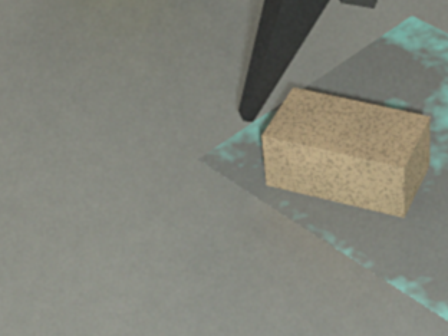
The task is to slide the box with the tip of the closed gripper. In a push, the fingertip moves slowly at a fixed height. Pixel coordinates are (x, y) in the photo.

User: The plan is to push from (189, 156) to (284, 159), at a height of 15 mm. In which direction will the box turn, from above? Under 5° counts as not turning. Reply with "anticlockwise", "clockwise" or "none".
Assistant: none
